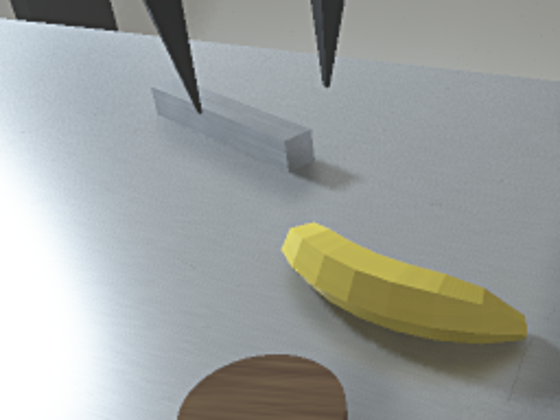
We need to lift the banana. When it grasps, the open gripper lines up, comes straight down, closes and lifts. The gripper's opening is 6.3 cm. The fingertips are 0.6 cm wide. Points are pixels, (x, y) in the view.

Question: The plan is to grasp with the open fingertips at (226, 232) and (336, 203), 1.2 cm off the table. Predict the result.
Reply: The fingers miss it, and close on air.
